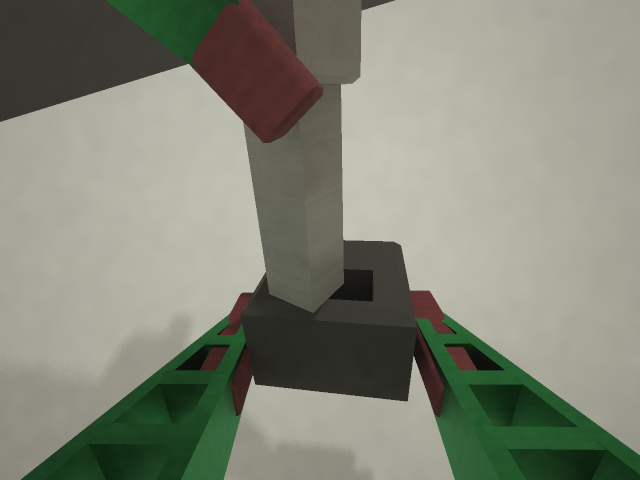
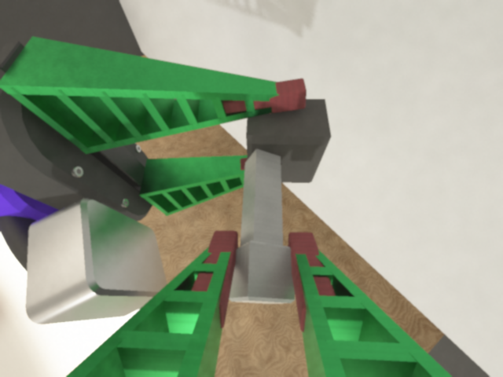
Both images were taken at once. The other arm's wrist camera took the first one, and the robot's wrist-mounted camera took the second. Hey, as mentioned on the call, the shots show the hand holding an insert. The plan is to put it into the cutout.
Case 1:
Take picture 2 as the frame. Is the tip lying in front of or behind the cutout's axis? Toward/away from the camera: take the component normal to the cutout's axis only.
In front
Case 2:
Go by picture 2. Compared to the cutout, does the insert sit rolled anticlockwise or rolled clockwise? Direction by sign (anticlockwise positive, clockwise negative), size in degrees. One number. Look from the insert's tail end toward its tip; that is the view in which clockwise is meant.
-26
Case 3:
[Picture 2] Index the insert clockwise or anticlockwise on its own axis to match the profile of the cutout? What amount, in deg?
Anticlockwise, 26°
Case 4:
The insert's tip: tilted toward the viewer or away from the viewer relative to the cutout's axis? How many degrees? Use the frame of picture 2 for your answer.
0°
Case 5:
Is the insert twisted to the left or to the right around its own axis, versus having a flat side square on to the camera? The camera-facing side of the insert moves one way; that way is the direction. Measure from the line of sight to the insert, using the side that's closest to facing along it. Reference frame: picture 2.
Right
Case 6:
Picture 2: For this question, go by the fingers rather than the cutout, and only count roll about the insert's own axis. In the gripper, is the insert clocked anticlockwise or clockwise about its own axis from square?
Clockwise
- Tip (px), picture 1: (307, 288)
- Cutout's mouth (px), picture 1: (346, 283)
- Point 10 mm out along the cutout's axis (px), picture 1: (345, 244)
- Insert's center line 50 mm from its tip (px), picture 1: (284, 11)
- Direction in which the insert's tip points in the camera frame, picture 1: [0.05, 0.90, 0.44]
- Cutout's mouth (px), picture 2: (268, 169)
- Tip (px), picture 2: (262, 159)
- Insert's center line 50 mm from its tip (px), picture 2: (260, 276)
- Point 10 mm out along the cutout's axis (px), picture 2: (268, 187)
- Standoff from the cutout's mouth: 0.2 mm
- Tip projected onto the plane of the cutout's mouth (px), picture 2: (262, 159)
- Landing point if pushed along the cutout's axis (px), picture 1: (307, 289)
